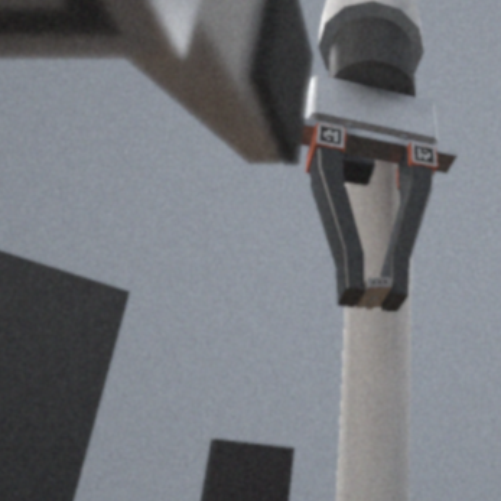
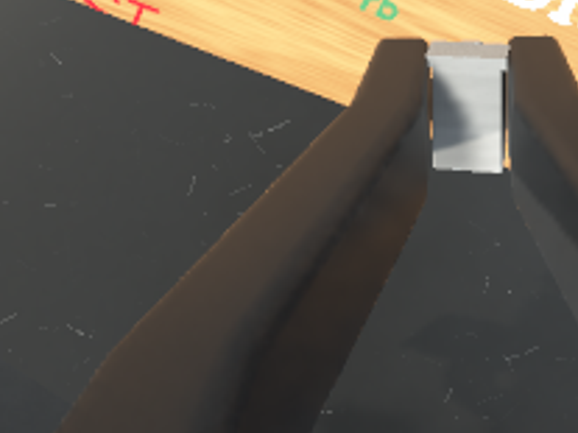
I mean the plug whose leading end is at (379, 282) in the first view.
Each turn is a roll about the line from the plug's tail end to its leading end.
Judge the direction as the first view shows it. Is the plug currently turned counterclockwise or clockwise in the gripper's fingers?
Counterclockwise
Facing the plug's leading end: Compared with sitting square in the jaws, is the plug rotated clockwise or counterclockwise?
Counterclockwise
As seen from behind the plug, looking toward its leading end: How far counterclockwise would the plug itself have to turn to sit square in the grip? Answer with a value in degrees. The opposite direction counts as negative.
+9
